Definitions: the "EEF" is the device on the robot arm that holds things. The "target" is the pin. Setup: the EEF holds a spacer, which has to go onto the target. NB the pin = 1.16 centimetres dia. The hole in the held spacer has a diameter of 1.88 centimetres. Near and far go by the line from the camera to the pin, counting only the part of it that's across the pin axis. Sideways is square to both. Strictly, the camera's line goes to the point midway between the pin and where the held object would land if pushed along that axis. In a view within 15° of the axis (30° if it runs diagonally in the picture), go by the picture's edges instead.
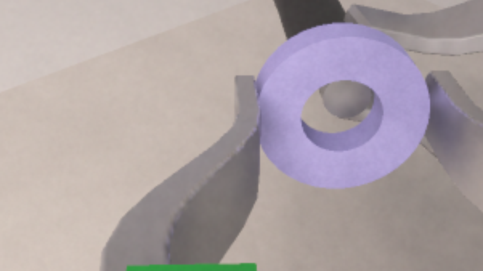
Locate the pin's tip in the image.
(347, 97)
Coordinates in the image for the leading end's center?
(335, 99)
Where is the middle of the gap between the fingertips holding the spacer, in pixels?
(337, 100)
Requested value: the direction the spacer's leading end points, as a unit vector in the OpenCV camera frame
[0.01, -0.41, 0.91]
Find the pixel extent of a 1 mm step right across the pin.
4.2
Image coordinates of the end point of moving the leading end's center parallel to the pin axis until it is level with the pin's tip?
(334, 97)
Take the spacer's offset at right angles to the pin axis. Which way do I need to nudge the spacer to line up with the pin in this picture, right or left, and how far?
Right, 2.8 mm
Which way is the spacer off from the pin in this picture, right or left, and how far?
Left, 2.8 mm
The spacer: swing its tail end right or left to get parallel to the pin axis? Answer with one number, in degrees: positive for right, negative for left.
0
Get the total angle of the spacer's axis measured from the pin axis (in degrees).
0°
